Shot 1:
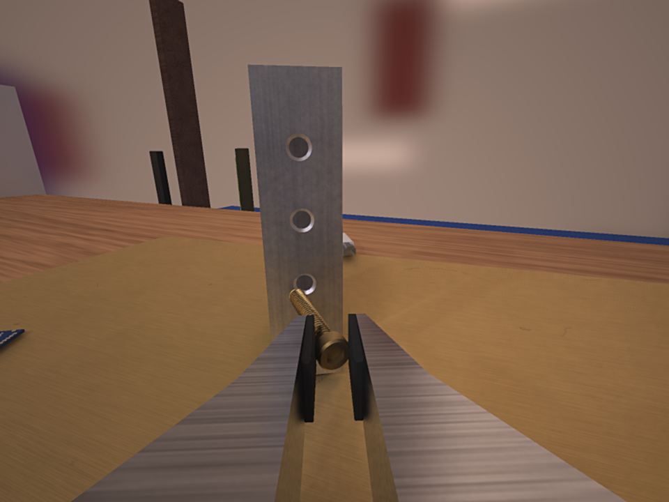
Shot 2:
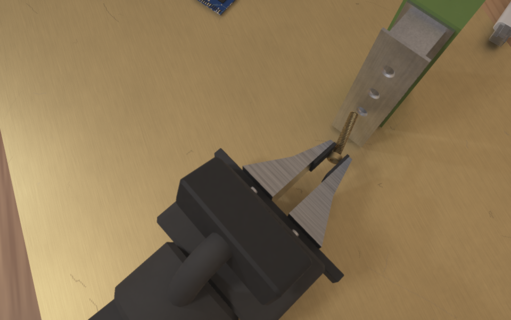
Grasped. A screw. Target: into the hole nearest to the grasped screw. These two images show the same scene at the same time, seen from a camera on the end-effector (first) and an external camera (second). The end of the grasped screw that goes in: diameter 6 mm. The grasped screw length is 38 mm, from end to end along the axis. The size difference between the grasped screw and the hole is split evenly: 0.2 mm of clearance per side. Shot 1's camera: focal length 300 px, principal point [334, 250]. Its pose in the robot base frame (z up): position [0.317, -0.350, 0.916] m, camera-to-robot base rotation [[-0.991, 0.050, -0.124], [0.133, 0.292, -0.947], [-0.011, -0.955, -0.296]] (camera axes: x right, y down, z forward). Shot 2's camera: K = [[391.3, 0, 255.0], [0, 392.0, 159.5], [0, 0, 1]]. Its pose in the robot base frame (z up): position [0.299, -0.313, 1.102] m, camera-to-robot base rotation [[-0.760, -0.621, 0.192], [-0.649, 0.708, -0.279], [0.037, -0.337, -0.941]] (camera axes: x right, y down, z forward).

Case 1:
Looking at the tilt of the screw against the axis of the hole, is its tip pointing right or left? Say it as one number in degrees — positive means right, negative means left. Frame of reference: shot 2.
-14.6
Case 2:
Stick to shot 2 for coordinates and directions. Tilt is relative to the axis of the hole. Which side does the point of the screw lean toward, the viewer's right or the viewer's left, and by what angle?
The viewer's left, 14.6°
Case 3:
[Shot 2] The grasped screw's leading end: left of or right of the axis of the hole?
Left
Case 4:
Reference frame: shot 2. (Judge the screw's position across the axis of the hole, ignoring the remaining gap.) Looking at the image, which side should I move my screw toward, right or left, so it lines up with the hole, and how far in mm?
Right, 3.0 mm
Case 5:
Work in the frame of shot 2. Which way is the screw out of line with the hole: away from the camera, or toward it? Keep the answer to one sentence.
It is out of line away from the camera.
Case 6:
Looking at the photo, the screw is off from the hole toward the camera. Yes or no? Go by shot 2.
No
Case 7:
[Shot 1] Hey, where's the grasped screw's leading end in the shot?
[296, 295]
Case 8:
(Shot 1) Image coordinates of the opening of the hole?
[304, 284]
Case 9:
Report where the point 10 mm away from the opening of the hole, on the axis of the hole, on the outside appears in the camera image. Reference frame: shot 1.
[305, 295]
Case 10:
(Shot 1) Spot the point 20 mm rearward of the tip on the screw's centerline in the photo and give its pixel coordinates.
[313, 322]
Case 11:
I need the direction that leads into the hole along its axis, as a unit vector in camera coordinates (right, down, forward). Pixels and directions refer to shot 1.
[-0.13, -0.29, 0.95]
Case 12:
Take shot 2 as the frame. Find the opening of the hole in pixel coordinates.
[361, 111]
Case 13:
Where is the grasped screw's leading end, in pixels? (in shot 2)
[354, 113]
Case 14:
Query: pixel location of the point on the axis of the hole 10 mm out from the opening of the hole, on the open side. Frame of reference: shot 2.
[353, 121]
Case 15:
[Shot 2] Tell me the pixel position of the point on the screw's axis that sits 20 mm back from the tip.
[343, 138]
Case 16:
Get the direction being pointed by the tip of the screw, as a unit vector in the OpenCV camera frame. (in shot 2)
[0.44, -0.85, 0.31]
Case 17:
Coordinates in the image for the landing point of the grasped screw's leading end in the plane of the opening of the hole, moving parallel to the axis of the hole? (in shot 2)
[356, 110]
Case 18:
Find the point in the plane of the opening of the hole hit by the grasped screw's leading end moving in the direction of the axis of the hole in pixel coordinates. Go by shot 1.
[296, 292]
